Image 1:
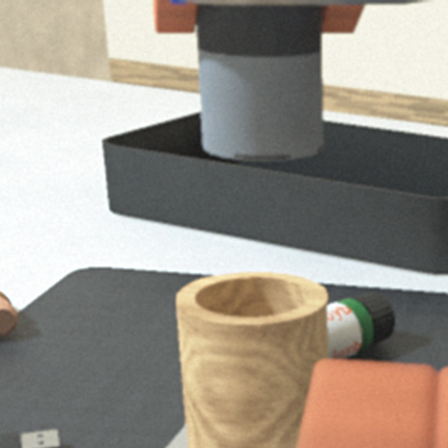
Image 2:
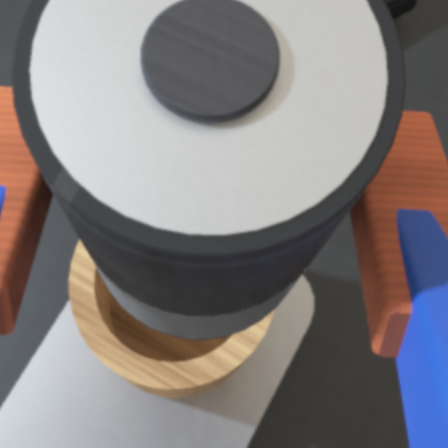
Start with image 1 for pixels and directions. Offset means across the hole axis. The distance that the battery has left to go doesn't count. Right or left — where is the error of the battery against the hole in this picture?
Right
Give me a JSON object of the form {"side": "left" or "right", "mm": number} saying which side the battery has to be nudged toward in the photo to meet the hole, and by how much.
{"side": "left", "mm": 4.9}
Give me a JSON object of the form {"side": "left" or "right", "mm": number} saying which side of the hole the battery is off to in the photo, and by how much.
{"side": "right", "mm": 4.9}
